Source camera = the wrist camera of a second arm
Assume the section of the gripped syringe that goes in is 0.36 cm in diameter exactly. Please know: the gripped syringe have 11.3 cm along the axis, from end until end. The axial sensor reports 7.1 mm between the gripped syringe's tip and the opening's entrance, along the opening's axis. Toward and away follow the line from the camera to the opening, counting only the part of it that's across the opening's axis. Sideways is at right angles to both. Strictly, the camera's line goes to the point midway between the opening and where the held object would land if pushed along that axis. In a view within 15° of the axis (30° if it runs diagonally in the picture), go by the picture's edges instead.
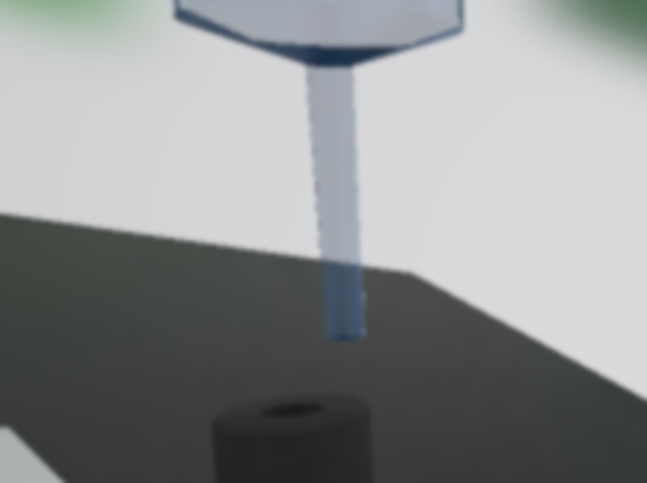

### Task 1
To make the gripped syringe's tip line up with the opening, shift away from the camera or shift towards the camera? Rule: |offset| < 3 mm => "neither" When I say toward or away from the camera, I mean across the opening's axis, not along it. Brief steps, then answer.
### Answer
Tip at (346, 337), opening at (292, 409)
Gap along the axis ≈ 7.1 mm
Pushed straight in, it lands at (351, 422)
Its miss has a component of 18.6 px towards the camera
Scale that way ≈ 2.77 px/mm
Offset = 18.6 / 2.77 = 6.7 mm
=> Away
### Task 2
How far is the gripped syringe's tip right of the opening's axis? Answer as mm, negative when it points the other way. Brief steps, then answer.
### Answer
Tip at (346, 337), opening at (292, 409)
Gap along the axis ≈ 7.1 mm
Pushed straight in, it lands at (351, 422)
Its miss has a component of 57.6 px right
Scale that way ≈ 12.66 px/mm
Offset = 57.6 / 12.66 = 4.5 mm
=> +4.5
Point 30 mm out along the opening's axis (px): (267, 58)
